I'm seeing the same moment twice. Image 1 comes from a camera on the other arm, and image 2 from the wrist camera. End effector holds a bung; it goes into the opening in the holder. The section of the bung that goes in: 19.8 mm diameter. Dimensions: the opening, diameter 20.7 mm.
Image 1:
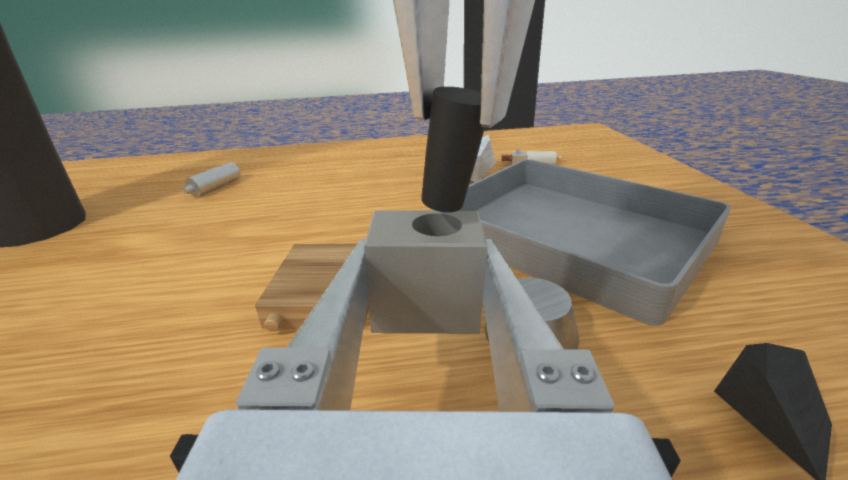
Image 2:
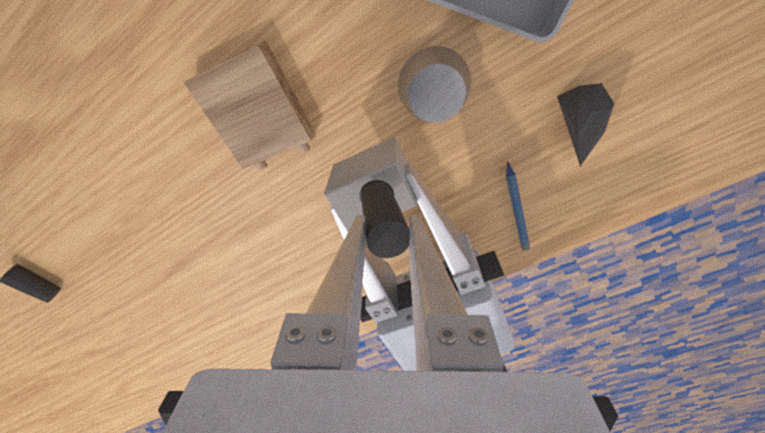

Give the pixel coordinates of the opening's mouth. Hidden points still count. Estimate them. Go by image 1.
(436, 224)
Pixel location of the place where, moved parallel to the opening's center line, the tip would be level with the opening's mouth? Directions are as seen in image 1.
(441, 219)
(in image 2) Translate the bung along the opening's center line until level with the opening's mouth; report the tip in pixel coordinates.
(376, 188)
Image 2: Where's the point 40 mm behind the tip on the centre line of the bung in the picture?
(388, 236)
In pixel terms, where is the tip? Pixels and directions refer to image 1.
(442, 201)
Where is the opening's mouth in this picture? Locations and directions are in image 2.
(376, 195)
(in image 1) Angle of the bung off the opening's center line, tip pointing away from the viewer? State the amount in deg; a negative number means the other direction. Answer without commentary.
4.9
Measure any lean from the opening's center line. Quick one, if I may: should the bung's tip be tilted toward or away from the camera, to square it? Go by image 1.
Toward
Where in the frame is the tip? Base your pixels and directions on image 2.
(376, 195)
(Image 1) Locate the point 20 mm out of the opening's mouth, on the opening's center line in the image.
(437, 178)
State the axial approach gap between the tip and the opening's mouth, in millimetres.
8 mm
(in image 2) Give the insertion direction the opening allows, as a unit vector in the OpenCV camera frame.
[0.01, -0.52, 0.86]
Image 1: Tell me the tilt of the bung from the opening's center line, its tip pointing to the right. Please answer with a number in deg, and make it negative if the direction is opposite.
-8.2
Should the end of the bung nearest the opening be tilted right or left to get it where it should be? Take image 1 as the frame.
right
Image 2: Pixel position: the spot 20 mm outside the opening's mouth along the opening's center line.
(375, 213)
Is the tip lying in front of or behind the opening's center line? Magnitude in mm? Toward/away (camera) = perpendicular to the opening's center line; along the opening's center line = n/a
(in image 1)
behind, 4 mm
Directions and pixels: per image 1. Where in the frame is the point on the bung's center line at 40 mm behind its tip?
(460, 104)
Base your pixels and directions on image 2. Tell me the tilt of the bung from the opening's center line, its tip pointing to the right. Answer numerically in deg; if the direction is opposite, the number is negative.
-9.6
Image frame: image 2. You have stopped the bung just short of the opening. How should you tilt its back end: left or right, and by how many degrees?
Left, 9.6°
